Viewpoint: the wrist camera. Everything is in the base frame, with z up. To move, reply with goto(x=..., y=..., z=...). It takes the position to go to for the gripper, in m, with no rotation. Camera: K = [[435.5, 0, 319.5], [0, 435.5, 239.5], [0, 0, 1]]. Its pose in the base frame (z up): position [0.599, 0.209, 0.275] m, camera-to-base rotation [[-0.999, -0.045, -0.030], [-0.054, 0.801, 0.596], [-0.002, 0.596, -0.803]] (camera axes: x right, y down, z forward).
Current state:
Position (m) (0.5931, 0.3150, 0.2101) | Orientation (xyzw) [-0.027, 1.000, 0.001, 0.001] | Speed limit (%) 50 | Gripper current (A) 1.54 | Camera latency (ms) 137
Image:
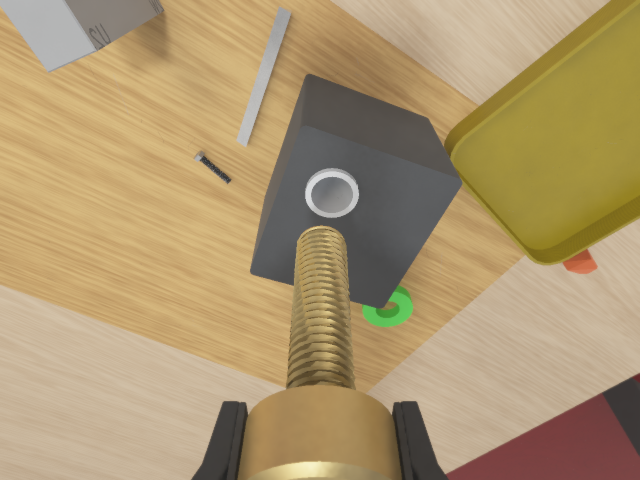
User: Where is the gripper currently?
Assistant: (0.5931, 0.3150, 0.2101)
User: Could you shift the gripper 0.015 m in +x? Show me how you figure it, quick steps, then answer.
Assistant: Now at (0.5931, 0.3150, 0.2101)
Move by (0.0150, 0.0000, 0.0000)
x: 0.5931 + 0.0150 = 0.6081
y: 0.3150 + 0.0000 = 0.3150
z: 0.2101 + 0.0000 = 0.2101
Final answer: goto(x=0.6081, y=0.3150, z=0.2101)
